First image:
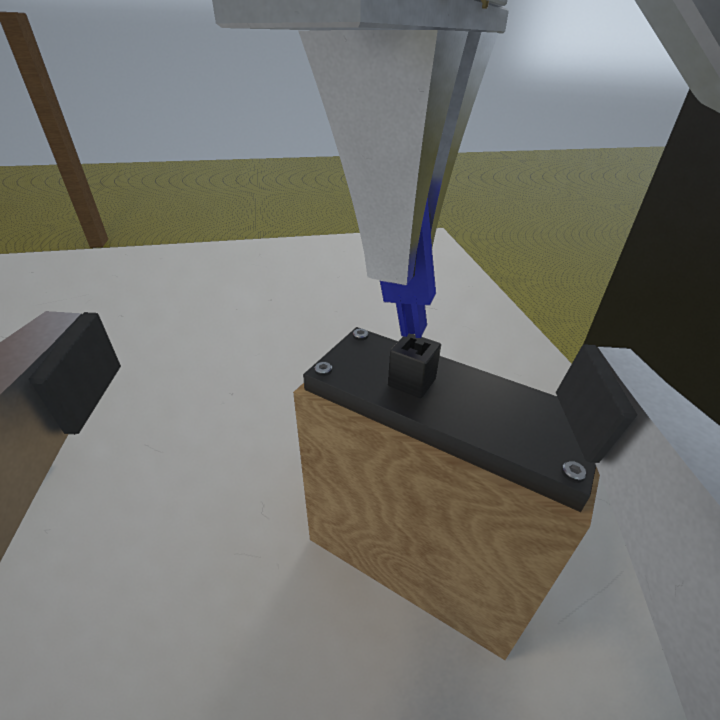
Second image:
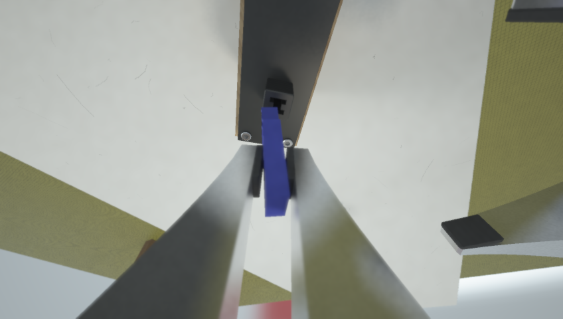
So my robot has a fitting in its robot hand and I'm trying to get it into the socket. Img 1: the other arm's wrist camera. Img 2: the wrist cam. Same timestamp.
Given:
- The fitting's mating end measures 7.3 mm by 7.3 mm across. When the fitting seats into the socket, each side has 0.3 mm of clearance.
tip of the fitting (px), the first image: [414, 331]
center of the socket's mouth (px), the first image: [416, 346]
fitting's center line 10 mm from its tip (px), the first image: [411, 307]
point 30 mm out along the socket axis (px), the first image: [425, 265]
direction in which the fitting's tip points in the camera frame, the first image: [0.19, 0.75, 0.63]
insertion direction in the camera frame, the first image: [-0.01, 0.79, 0.61]
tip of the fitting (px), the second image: [269, 113]
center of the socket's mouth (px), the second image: [277, 106]
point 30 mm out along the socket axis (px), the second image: [274, 144]
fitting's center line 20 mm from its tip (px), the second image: [271, 144]
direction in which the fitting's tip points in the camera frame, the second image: [-0.09, -0.79, 0.61]
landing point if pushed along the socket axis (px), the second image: [269, 109]
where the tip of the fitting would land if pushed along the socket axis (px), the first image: [413, 339]

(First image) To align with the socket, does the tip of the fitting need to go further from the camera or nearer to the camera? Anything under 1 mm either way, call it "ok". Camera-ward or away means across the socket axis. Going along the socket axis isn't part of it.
nearer

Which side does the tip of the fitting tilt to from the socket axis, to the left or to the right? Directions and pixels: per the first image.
right

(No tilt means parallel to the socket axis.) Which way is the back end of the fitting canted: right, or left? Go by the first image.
It's canted left.

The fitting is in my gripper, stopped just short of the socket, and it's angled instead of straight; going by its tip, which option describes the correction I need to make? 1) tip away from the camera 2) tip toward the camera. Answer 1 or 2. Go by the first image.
2
